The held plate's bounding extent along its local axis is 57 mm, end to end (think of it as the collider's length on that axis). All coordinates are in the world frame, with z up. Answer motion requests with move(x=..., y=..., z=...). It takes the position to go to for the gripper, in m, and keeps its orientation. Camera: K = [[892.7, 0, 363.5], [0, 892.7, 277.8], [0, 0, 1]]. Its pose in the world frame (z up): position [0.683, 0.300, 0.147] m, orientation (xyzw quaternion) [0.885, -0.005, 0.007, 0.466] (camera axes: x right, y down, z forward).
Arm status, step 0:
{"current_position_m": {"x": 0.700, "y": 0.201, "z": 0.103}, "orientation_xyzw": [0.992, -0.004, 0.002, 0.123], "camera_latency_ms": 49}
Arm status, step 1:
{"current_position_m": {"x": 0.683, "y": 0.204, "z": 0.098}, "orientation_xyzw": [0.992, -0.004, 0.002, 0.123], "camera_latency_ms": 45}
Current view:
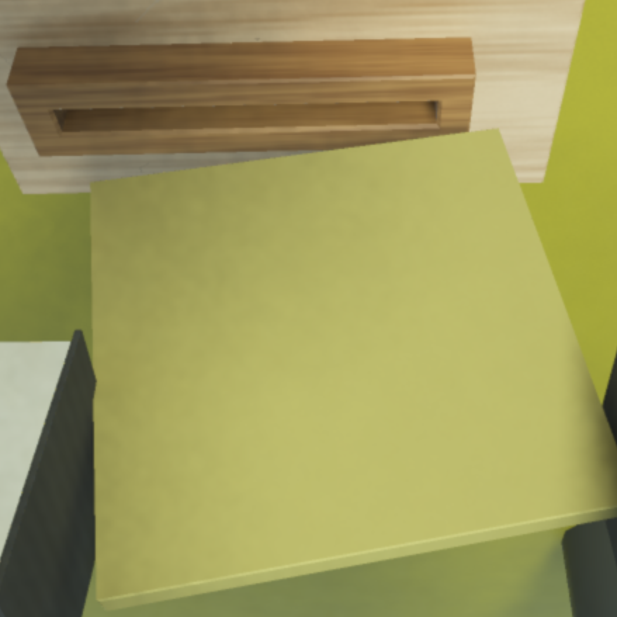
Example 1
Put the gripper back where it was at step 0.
move(x=0.700, y=0.201, z=0.103)
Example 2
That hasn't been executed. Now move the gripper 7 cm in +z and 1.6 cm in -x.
move(x=0.667, y=0.204, z=0.168)
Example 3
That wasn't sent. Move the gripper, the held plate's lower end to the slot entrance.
move(x=0.674, y=0.200, z=0.085)
